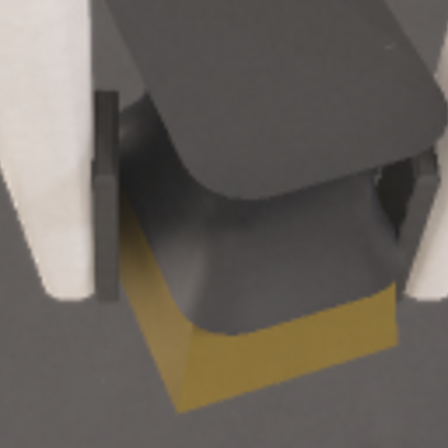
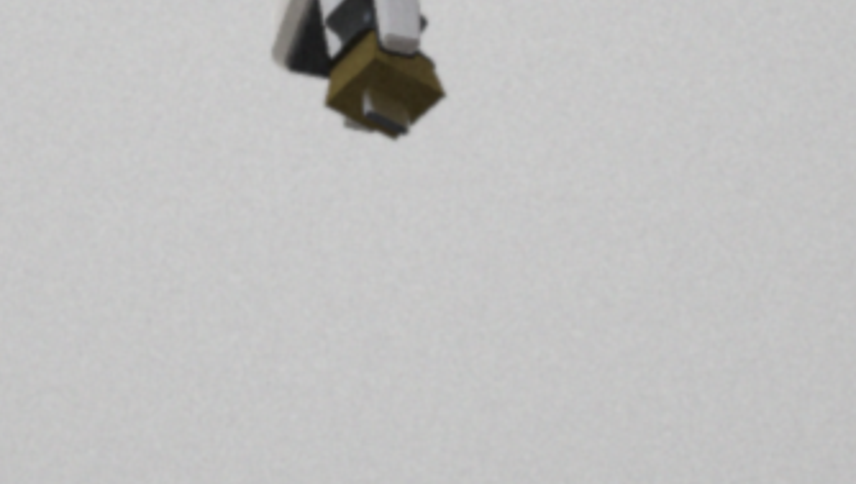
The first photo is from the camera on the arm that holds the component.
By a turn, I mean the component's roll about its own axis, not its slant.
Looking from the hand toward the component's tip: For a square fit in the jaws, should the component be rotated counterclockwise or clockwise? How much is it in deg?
20 degrees clockwise
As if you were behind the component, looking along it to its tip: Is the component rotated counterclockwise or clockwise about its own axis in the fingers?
Counterclockwise
